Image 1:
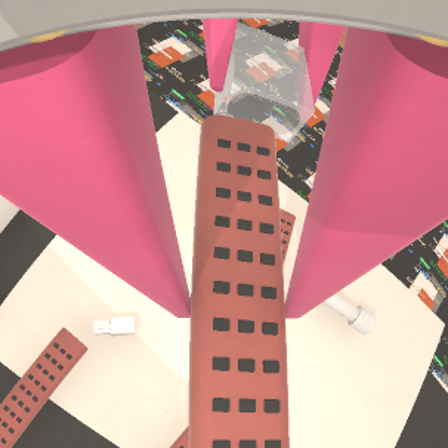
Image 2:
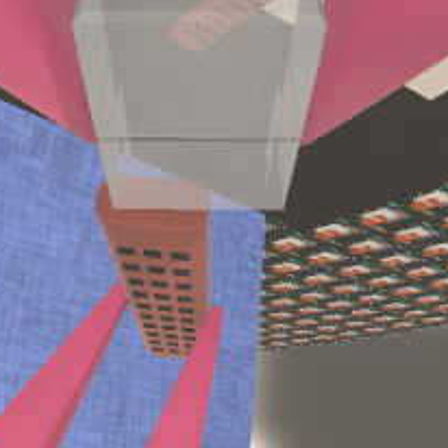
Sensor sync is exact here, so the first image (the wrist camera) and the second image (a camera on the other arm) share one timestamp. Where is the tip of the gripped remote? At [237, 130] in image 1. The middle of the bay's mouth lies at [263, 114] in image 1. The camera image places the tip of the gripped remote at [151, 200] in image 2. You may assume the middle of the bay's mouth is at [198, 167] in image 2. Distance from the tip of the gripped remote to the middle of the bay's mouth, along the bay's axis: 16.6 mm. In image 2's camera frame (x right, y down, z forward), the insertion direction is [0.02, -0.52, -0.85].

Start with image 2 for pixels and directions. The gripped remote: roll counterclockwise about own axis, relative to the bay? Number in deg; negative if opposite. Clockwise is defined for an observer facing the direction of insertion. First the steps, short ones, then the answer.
Across its tip, its midline runs from [98, 195] to [207, 205]
Matched to the bay, that would run from [97, 200] to [207, 200]
So it's rolled about 6° counterclockwise
Final answer: 6
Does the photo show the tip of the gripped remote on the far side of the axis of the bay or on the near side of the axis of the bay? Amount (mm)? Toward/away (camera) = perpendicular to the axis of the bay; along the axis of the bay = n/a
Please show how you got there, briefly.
Image 2: tip at [151, 200], bay at [198, 167]
Image 1: tip at [237, 130], bay at [263, 114]
Let g be the gap along the axis, d the offset away from image 2's camera, and s the offset to the right in image 2
s ≈ -12.4 mm
In image 2 it looks 9.0 mm out along the axis: 0.55 g - 0.83 d - 0.06 s = 9.0
In image 1 it looks 6.7 mm out along the axis: 0.66 g + 0.64 d + 0.4 s = 6.7
Solving: g = 16.6 mm, d = 1.1 mm
Final answer: 1.1 mm to the far side
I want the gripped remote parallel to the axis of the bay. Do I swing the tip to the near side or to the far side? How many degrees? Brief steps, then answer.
Tip at [151, 200]
50 mm back along its center line: [164, 272]
If it were straight, that would be at [161, 274]
The difference has a component of 2.0 px to the far side
At about 2.67 px/mm, that's 2.0 / 2.67 = 0.7 mm
Its rear end leans asin(0.7 / 50) = 1° that way, so its tip points to the near side
Final answer: 1° to the far side
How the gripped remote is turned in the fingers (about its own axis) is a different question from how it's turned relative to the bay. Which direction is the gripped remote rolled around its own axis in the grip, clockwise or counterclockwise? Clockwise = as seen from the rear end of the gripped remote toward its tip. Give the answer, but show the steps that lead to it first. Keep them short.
Across its tip, its midline runs from [98, 195] to [207, 205]
Square in the fingers, that would run from [103, 182] to [203, 219]
So it's rolled about 17° clockwise
Final answer: clockwise
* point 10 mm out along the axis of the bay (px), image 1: [264, 128]
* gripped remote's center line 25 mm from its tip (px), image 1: [237, 175]
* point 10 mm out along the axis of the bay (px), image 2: [198, 188]
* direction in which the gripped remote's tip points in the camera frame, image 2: [0.00, -0.51, -0.86]
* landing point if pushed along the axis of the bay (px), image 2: [147, 166]
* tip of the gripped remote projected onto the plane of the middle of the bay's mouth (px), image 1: [238, 106]
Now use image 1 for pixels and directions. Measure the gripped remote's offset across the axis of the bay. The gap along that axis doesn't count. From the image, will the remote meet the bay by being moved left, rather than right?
No
